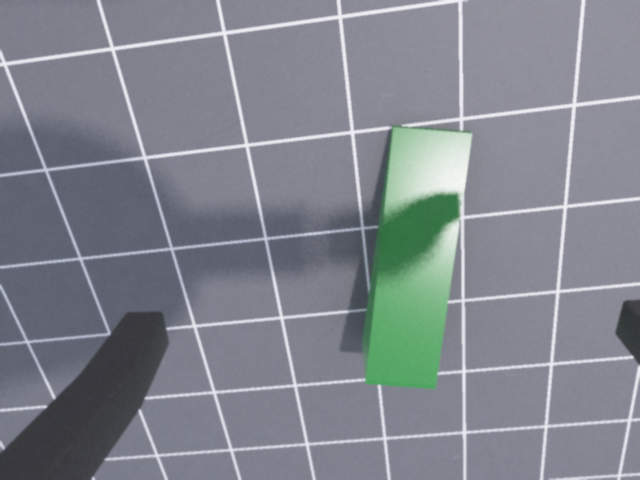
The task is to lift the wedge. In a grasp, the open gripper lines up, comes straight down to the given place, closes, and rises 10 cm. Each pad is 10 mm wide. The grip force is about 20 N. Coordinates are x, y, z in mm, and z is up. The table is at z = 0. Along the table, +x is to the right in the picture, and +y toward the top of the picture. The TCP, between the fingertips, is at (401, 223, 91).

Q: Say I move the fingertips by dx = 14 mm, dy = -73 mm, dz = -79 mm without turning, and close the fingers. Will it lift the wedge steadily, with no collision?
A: Yes.
